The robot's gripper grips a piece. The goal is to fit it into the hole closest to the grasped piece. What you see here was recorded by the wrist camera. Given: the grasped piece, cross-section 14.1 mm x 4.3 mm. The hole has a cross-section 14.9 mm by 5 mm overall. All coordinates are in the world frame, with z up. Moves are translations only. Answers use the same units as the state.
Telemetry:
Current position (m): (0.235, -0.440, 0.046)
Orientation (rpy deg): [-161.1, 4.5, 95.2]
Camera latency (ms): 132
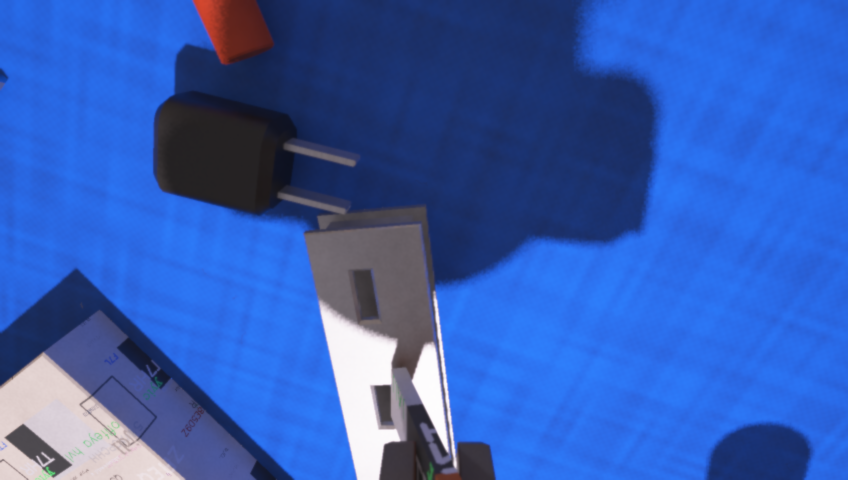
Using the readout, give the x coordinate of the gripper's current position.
0.235 m

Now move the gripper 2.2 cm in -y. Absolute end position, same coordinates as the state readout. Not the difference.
(0.235, -0.462, 0.046)
